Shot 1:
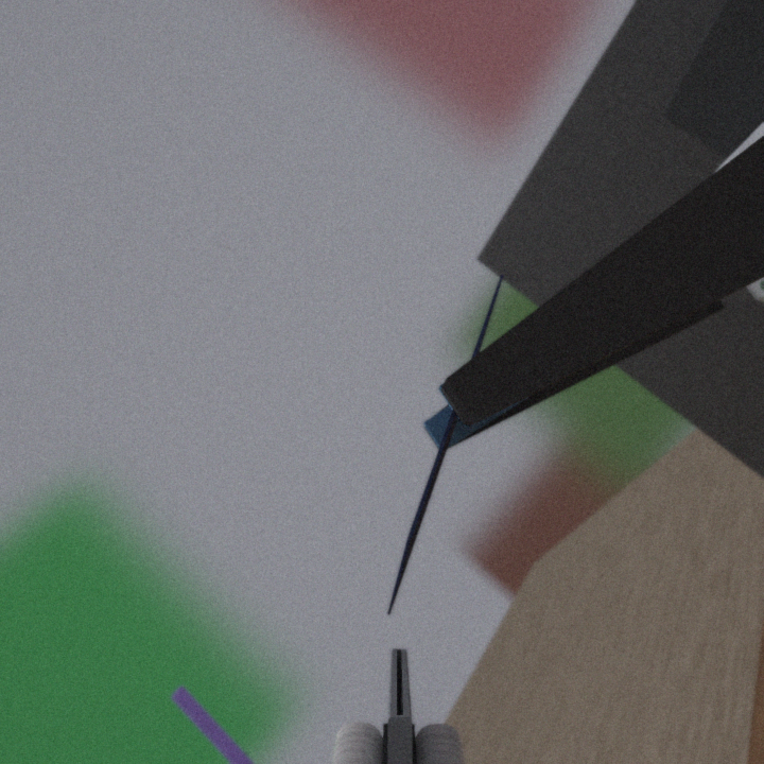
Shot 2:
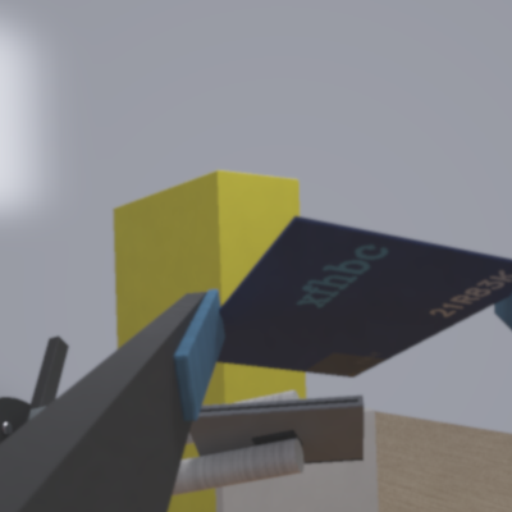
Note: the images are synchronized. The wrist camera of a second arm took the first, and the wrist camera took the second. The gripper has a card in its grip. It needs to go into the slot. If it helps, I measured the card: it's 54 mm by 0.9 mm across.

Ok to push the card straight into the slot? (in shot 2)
No. Swing the card's tail end 22° to the left and 24° away from the viewer, pivoting on its tip. Shift the card 0.15 cm to the left. Then guide it straight in.
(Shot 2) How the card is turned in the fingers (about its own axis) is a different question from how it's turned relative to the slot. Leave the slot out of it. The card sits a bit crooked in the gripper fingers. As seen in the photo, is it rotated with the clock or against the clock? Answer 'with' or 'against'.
with
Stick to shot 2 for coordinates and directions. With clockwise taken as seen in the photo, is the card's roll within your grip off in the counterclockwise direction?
No
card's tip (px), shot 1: x=397, y=582
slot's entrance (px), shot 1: x=399, y=676
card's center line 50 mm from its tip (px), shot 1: x=453, y=421
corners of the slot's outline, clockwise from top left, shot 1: x=396, y=650, x=401, y=650, x=403, y=713, x=396, y=713
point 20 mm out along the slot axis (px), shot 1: x=400, y=585
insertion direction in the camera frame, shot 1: [-0.01, 0.98, -0.21]
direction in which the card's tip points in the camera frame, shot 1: [-0.34, 0.73, -0.59]
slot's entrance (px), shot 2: x=273, y=406
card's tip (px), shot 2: x=271, y=367
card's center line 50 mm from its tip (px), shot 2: x=346, y=311
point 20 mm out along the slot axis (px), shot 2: x=266, y=370
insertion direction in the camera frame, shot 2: [0.09, 0.66, 0.75]
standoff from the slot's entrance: 2.05 cm
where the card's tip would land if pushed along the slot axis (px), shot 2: x=277, y=403
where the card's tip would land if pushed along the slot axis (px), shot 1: x=396, y=674
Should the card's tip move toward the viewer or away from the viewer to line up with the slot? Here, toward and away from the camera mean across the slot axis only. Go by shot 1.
toward
